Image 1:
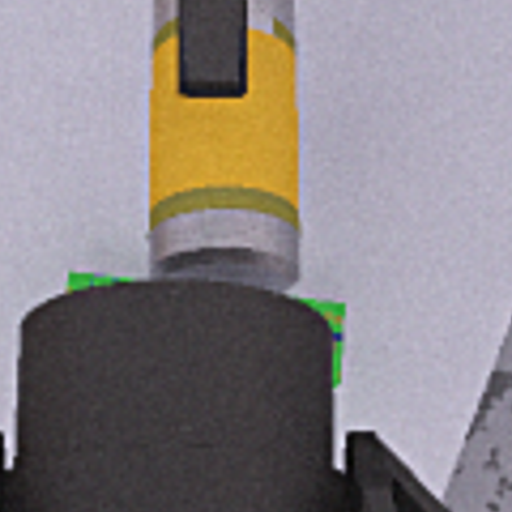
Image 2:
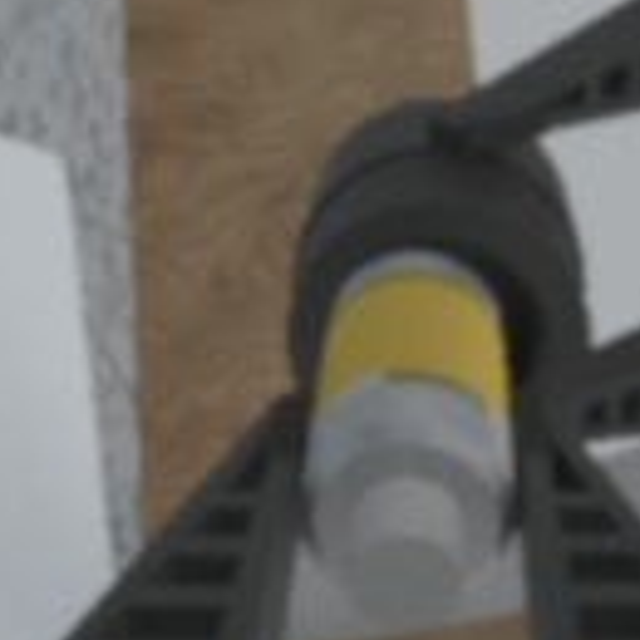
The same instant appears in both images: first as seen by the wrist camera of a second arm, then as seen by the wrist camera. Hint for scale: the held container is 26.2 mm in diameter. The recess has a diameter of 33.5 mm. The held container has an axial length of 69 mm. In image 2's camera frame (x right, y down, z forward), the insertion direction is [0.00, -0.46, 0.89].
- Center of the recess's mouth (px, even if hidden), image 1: [176, 334]
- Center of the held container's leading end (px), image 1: [224, 287]
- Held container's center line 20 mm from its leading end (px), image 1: [224, 180]
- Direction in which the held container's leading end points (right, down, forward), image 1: [0.00, 0.97, -0.24]
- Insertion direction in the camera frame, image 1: [0.00, 0.97, -0.24]
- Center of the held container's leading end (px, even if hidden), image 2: [415, 326]
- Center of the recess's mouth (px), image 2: [439, 346]
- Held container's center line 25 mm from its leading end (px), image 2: [412, 400]
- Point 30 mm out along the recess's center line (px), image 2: [439, 433]
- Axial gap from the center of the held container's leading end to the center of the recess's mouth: 10 mm
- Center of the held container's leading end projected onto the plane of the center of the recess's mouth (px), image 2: [416, 302]
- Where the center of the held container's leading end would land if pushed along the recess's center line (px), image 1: [224, 341]
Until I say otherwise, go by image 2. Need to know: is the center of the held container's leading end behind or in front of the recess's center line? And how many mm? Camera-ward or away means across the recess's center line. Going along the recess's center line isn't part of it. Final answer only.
8 mm in front
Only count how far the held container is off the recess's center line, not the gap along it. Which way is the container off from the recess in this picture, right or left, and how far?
Left, 4 mm
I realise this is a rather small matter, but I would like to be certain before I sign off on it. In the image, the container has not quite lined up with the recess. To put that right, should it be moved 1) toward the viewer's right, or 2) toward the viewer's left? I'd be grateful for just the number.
1
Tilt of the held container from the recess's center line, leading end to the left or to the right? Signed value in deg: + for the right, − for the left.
0
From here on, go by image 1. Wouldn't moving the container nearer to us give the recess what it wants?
Yes
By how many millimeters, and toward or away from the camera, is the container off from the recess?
4 mm away from the camera.
